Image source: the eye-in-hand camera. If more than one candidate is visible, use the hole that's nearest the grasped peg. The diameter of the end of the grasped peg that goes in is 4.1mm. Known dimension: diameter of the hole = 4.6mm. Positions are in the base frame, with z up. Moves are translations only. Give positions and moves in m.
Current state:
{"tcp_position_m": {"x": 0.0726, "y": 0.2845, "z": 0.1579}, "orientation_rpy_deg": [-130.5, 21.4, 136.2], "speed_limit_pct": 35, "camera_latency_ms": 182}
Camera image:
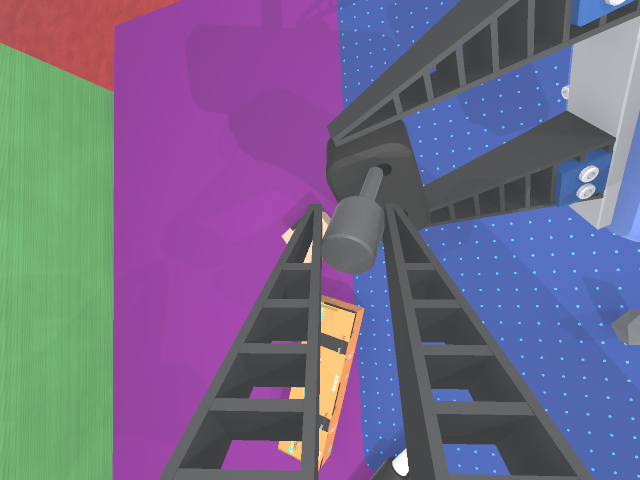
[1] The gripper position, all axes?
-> {"x": 0.0726, "y": 0.2845, "z": 0.1579}
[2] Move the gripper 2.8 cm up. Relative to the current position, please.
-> {"x": 0.0000, "y": 0.0000, "z": 0.0280}
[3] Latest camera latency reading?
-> 182 ms
